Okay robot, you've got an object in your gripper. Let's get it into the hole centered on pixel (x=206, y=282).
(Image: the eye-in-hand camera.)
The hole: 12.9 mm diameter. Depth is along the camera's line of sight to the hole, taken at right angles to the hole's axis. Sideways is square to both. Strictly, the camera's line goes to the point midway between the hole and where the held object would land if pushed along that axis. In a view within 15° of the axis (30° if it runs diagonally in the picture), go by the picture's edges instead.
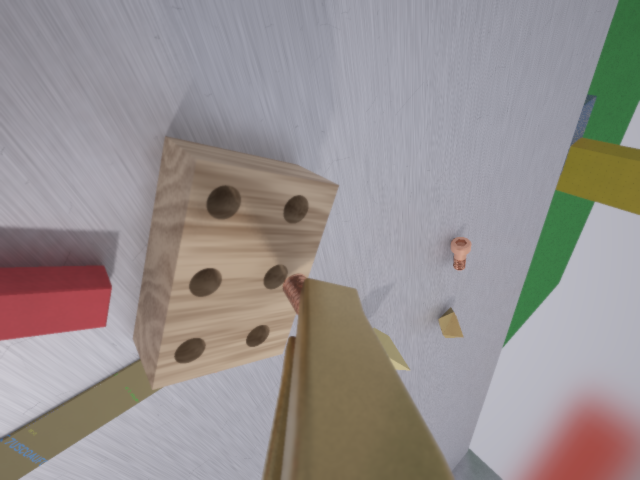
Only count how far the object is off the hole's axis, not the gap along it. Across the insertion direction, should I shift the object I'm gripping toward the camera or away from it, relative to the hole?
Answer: I should shift it toward the camera.

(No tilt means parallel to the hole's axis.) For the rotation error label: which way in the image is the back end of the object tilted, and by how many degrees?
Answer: Left, 12°

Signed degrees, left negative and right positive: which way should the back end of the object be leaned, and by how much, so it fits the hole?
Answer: +12°

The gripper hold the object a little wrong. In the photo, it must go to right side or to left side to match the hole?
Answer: Left side

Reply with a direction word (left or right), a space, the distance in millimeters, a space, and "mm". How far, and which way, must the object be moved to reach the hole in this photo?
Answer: left 25.6 mm

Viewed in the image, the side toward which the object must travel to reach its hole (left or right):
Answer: Left
